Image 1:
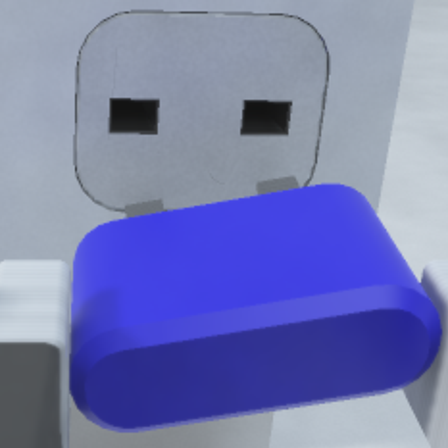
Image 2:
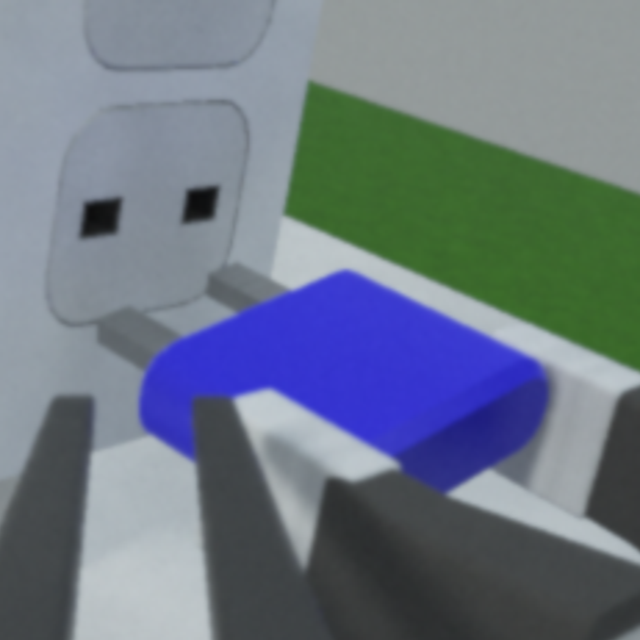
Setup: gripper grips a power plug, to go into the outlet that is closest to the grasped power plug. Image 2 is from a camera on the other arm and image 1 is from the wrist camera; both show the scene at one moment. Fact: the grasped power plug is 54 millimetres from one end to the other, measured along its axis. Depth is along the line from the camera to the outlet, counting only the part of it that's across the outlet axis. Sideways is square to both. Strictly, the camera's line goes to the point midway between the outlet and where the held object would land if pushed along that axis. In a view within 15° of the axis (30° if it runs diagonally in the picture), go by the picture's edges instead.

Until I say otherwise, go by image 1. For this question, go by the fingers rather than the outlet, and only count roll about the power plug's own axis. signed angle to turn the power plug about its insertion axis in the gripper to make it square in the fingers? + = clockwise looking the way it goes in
+11°
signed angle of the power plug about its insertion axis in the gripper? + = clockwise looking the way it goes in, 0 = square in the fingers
-11°
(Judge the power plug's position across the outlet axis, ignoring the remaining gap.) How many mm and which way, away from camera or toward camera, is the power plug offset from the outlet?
12 mm away from the camera.
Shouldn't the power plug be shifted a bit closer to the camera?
Yes
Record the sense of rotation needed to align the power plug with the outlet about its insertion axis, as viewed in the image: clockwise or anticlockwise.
clockwise
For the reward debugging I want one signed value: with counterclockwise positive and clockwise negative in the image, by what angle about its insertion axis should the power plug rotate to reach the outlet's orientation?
-13°
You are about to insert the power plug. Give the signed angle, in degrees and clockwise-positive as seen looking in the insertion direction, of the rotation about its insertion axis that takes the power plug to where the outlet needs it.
+13°
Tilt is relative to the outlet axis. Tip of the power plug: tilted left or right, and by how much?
Right by 5°
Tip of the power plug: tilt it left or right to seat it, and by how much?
Left by 5°
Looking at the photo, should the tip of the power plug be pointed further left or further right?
It should be pointed further left.
